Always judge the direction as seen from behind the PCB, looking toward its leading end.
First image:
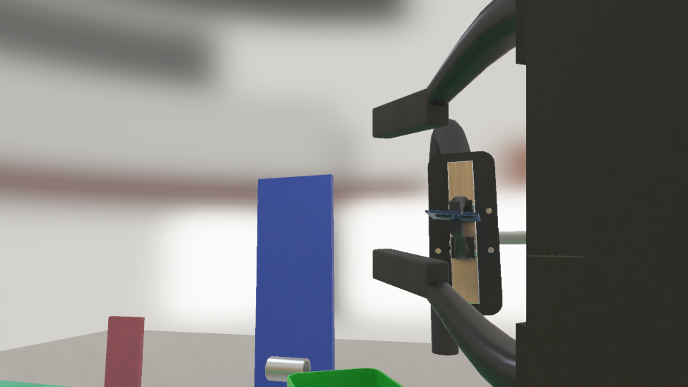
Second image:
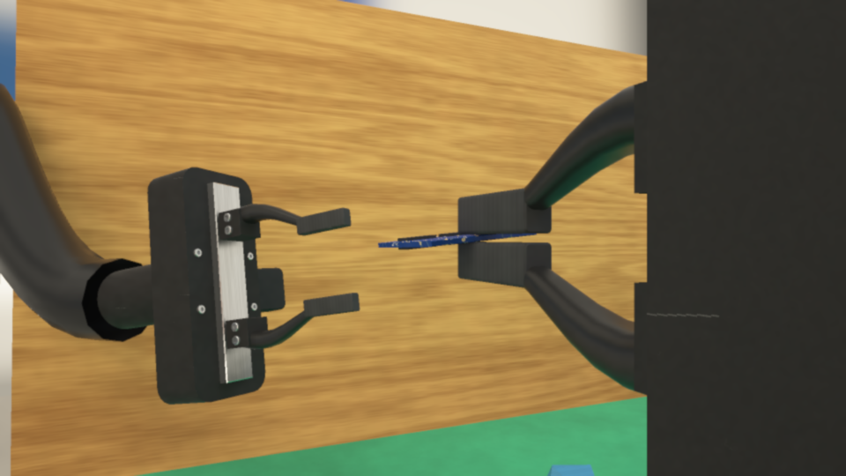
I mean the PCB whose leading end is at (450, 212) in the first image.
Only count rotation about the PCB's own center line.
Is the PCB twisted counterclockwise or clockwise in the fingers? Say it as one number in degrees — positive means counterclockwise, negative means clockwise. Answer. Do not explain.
6
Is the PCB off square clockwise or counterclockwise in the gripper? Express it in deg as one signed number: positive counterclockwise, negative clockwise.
6
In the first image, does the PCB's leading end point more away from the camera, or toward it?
Toward
